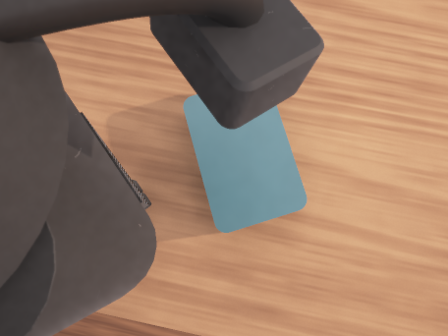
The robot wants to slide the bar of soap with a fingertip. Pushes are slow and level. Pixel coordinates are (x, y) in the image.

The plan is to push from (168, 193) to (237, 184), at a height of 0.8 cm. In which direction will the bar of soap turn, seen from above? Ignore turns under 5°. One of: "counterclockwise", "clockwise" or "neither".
counterclockwise
